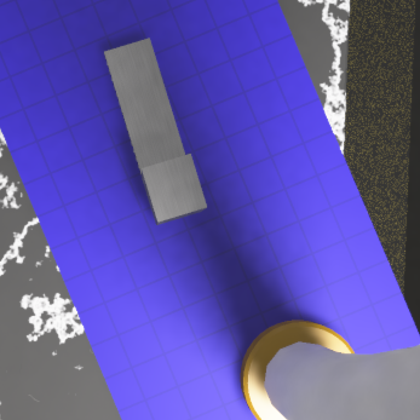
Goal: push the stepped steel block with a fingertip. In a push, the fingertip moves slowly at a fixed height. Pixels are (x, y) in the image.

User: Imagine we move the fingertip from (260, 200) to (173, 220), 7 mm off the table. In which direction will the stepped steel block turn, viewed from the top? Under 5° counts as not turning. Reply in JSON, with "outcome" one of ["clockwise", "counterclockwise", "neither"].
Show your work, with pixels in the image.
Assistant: In the image, it goes mostly left.
The center of mass is at (161, 157).
The push's line passes below the center of mass.
Pushing left, below the center of mass, turns it clockwise.
Answer: {"outcome": "clockwise"}
